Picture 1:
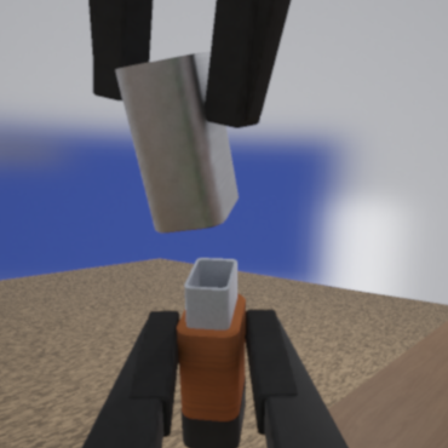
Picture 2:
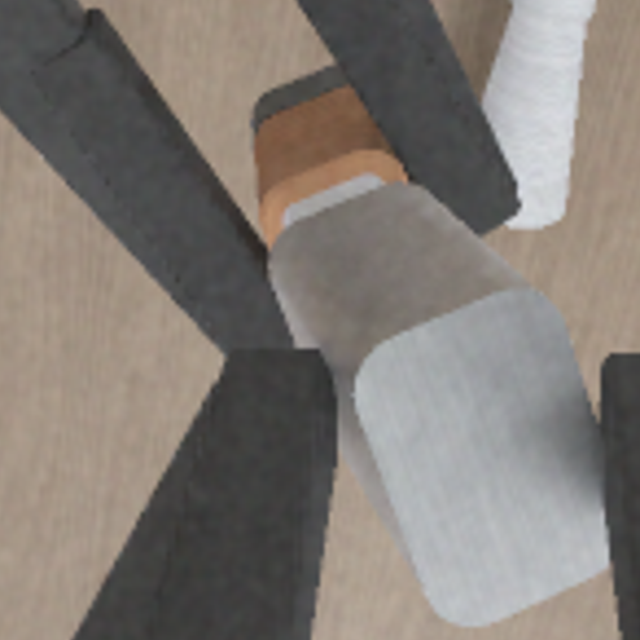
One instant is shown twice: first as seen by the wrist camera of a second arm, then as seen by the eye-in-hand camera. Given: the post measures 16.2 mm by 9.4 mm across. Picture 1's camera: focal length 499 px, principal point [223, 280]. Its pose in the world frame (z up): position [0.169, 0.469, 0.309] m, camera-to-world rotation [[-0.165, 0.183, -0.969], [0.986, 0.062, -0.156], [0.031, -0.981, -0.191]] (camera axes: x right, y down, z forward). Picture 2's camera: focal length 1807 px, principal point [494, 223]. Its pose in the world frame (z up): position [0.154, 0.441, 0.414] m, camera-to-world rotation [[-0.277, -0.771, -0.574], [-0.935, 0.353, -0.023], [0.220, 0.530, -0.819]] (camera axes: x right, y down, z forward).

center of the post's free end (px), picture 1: [212, 272]
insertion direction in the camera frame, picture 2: [-0.14, -0.32, 0.94]
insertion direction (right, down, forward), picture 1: [0.01, 0.90, 0.43]
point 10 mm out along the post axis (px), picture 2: [380, 353]
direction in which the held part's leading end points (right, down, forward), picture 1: [0.18, 0.90, 0.40]
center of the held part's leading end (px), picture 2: [384, 322]
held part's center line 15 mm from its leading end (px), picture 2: [437, 388]
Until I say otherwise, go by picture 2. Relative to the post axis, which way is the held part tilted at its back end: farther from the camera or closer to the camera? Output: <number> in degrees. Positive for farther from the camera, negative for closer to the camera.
-2
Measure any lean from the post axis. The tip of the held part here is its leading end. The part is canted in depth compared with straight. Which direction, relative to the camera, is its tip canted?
Away from the camera
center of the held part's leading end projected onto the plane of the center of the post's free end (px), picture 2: [369, 257]
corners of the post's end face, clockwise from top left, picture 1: [197, 257], [237, 259], [228, 290], [183, 288]
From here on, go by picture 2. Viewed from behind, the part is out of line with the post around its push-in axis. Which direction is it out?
Clockwise
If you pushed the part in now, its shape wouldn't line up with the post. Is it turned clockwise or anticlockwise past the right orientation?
It's turned clockwise past it.
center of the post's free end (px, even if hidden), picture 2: [370, 307]
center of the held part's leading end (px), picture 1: [199, 213]
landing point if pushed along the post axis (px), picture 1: [201, 280]
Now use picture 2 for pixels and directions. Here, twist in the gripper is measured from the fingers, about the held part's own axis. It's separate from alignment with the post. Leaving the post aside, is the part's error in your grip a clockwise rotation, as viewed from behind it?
No
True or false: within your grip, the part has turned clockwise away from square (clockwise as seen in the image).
False
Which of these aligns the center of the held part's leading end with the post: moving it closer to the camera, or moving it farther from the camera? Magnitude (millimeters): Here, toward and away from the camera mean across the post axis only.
4 mm farther
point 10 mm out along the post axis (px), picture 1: [210, 229]
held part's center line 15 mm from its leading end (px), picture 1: [183, 137]
